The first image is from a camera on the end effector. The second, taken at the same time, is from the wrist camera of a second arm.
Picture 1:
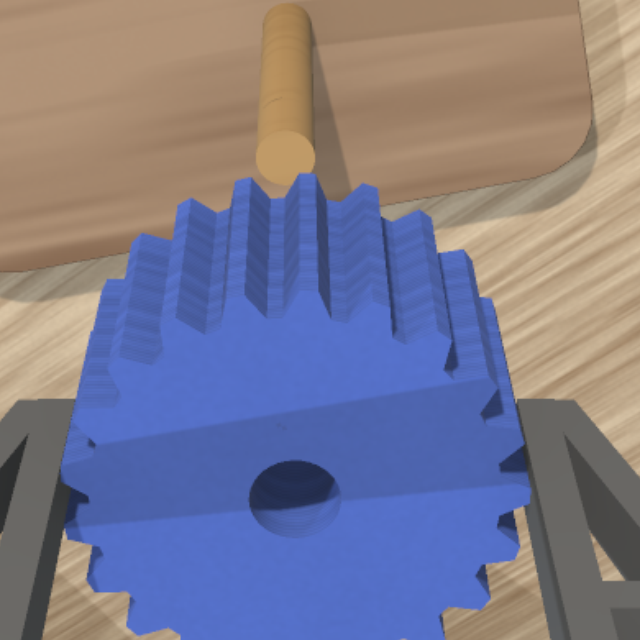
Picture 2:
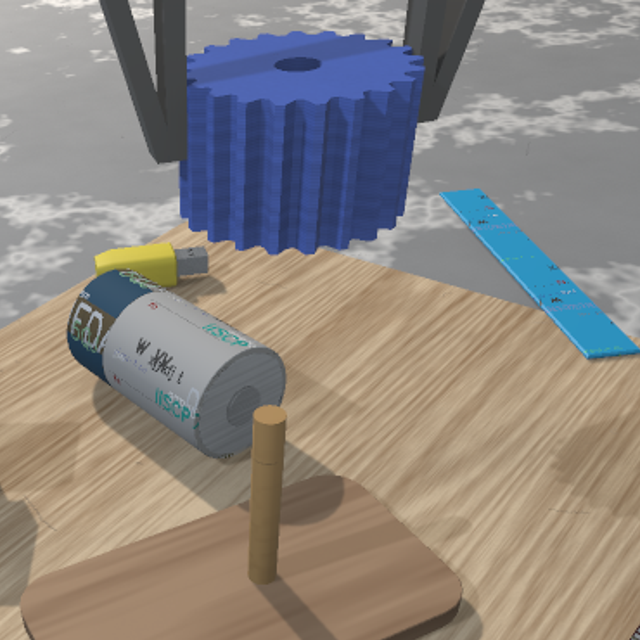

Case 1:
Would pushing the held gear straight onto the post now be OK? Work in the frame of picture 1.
Not yet. Move the held gear 1 mm left and 1 mm closer to the camera. Then guide it straight on.
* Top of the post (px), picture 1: x=285, y=158
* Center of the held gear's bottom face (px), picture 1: x=295, y=361
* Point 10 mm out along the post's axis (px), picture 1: x=284, y=194
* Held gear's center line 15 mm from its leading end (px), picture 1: x=295, y=452
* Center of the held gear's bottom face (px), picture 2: x=290, y=205
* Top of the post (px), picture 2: x=270, y=414
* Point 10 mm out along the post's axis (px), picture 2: x=272, y=372
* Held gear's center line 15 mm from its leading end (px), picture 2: x=295, y=111
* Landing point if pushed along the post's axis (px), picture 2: x=277, y=417
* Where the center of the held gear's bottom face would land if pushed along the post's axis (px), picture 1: x=295, y=169
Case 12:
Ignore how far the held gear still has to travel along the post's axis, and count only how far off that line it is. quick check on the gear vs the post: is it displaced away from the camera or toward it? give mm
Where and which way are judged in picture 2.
toward the camera, 1 mm
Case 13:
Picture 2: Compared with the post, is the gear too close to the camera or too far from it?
Too close
